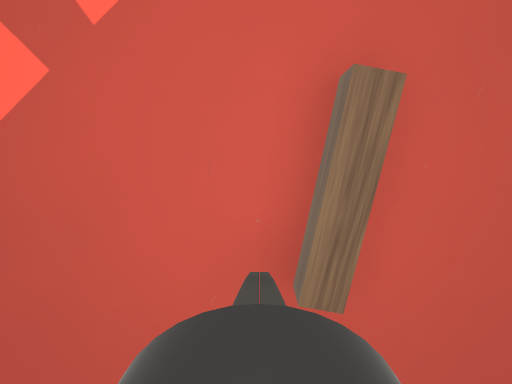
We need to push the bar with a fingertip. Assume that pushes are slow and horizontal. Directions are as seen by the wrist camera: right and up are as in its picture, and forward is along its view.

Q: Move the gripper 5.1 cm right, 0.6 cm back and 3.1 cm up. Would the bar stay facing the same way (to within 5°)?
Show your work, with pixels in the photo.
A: The push goes from (259, 274) to (338, 229).
In the photo, it goes mostly right.
The center of mass is at (341, 195).
The push's line passes below the center of mass.
Pushing right, below the center of mass, turns it counterclockwise.
Answer: No
